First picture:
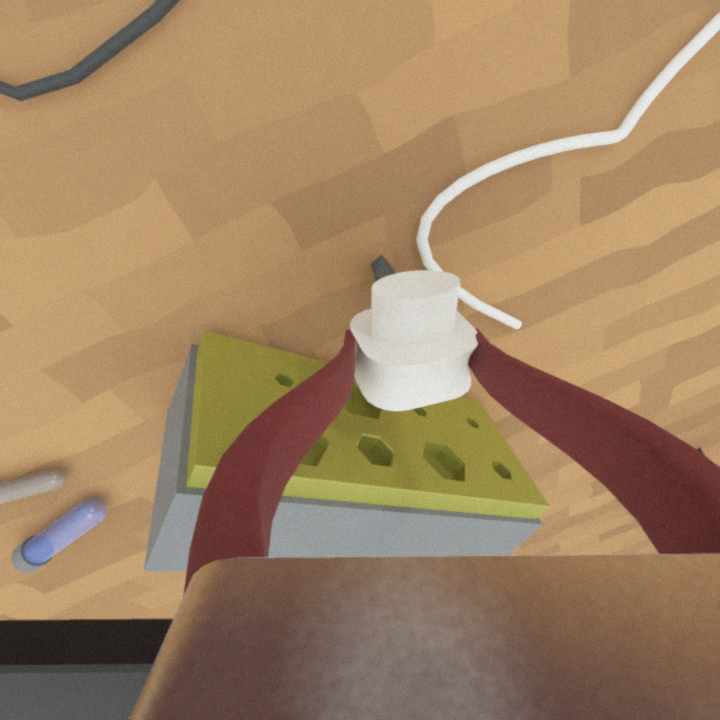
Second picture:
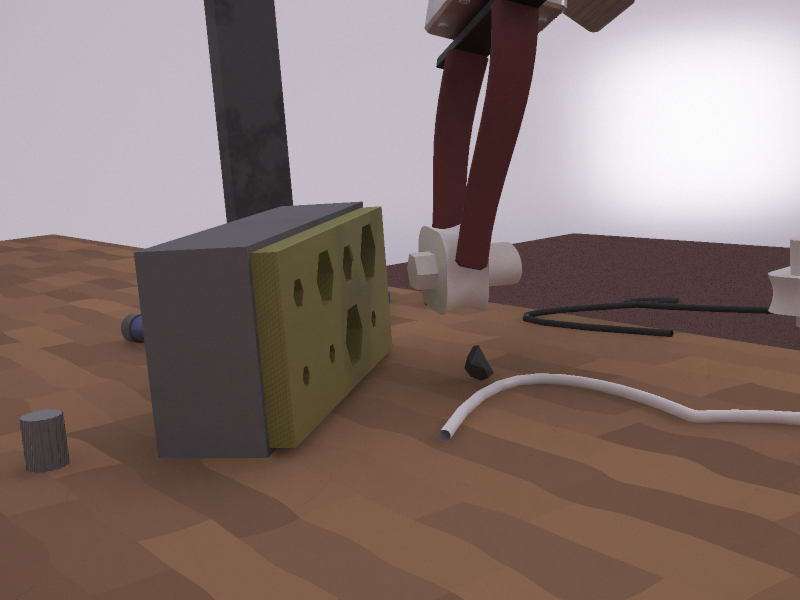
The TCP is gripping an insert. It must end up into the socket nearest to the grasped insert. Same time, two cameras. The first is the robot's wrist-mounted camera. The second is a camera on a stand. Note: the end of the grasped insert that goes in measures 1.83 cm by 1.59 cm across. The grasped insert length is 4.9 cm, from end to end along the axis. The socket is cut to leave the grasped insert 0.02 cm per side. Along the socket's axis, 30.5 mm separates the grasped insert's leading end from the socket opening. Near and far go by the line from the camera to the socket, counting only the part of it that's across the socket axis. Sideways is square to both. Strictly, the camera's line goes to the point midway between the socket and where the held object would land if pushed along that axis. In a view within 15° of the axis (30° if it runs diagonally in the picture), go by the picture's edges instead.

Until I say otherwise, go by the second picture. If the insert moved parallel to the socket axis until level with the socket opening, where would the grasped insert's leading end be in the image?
[349, 274]
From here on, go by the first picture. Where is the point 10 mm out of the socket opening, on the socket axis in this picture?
[387, 433]
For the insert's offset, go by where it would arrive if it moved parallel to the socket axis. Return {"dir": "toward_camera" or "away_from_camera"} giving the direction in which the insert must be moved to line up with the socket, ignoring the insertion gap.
{"dir": "toward_camera"}
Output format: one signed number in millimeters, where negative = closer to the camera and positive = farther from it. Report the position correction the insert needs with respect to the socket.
-3.8
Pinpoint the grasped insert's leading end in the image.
[408, 391]
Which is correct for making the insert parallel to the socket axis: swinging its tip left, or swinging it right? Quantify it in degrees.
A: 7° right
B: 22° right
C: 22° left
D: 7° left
C
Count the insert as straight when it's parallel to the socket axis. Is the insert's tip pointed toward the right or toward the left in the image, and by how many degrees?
Toward the right, 22°
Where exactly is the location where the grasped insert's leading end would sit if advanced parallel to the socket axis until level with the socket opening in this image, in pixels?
[373, 441]
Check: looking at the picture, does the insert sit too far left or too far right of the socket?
Too far left
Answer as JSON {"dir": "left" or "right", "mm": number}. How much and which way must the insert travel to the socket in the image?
{"dir": "right", "mm": 3.1}
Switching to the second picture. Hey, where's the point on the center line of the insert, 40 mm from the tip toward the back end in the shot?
[492, 264]
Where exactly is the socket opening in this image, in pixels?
[348, 264]
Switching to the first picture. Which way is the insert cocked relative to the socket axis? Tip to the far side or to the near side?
Far side
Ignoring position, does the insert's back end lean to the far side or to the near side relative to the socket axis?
Near side
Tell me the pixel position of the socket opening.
[376, 449]
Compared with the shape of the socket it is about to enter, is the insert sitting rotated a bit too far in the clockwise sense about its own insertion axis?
No
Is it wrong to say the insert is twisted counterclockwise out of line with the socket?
No
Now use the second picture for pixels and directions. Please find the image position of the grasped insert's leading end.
[412, 271]
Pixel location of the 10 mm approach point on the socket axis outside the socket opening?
[368, 263]
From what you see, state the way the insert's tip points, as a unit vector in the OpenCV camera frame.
[-0.96, 0.09, -0.26]
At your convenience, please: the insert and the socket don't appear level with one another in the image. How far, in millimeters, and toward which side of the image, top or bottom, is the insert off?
Toward the bottom, 4.8 mm
